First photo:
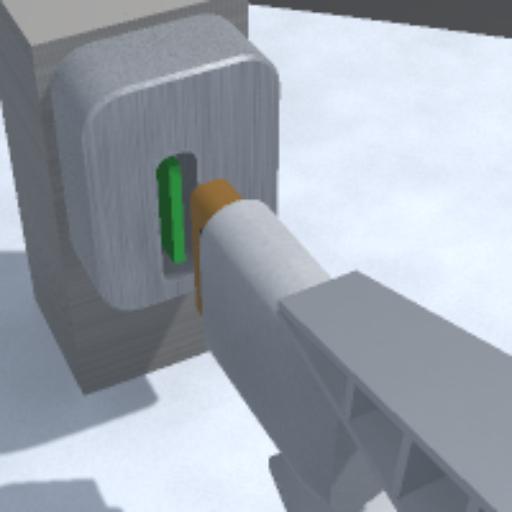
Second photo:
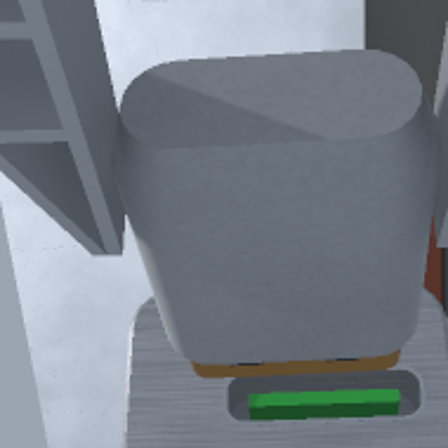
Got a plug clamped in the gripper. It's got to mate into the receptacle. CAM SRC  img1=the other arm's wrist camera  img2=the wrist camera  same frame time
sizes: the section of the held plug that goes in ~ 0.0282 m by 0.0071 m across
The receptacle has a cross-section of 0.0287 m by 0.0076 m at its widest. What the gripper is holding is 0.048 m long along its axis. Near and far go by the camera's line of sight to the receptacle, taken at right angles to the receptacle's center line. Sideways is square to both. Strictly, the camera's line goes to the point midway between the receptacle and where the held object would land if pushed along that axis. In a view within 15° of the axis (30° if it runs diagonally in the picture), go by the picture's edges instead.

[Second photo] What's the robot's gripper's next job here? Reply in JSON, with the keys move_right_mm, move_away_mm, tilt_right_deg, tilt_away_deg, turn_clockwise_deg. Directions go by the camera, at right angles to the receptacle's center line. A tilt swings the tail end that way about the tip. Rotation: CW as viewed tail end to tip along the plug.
{"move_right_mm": 3.9, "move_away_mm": 0.2, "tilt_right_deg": 1, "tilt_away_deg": 0, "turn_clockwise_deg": 0}

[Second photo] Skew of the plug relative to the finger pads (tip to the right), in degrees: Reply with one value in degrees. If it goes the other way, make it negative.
2.8
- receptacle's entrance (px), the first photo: [179, 219]
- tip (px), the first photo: [212, 248]
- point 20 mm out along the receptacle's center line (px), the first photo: [229, 288]
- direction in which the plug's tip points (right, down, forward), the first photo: [-0.41, -0.47, 0.79]
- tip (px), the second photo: [295, 352]
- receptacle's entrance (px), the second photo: [323, 395]
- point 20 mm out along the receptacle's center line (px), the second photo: [324, 327]
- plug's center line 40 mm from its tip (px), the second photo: [275, 155]
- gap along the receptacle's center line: 13.7 mm
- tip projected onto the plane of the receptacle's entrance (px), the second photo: [297, 396]
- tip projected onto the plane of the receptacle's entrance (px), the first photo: [178, 202]
